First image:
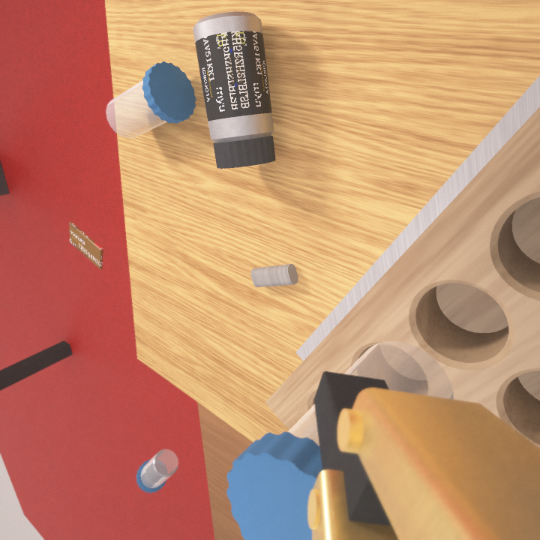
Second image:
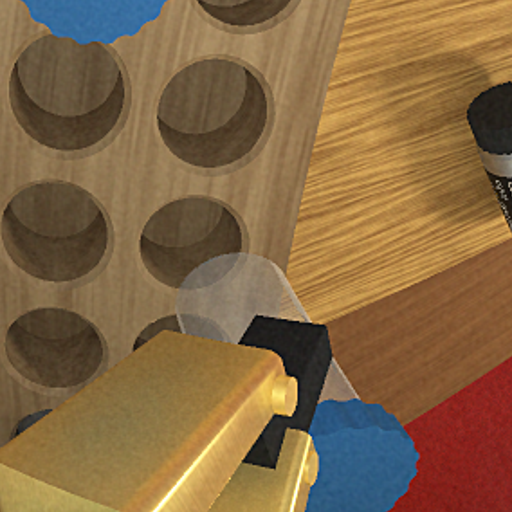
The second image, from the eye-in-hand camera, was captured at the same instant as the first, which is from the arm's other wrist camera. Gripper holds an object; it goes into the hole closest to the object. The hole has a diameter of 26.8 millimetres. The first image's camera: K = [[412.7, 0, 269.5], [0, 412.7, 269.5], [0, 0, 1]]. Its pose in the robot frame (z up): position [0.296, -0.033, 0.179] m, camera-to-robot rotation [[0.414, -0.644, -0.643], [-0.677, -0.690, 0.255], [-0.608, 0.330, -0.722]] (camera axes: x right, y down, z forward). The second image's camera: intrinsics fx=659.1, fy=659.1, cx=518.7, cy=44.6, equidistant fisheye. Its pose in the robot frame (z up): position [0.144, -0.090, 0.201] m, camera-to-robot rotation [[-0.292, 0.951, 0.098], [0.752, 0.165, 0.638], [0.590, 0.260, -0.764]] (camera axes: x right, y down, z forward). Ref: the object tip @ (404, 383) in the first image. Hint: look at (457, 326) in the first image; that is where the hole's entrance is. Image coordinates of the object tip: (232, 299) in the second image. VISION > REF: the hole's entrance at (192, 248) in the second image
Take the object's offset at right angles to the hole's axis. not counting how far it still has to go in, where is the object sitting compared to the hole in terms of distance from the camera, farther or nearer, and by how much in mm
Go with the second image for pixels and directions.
nearer, 4.6 mm
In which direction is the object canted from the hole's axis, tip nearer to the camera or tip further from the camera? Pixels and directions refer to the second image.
Nearer
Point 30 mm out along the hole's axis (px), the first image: (424, 377)
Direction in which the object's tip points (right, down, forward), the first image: [0.60, -0.29, 0.74]
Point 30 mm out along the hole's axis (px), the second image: (221, 321)
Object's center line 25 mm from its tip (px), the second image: (270, 381)
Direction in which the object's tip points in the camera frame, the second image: [-0.59, -0.30, 0.75]
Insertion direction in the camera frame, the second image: [-0.59, -0.26, 0.76]
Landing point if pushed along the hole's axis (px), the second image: (202, 228)
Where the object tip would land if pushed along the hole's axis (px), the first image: (440, 332)
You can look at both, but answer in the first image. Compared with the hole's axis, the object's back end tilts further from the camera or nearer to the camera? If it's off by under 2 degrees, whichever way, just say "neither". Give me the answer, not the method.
Nearer
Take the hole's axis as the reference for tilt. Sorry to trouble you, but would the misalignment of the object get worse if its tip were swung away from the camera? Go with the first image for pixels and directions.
Yes
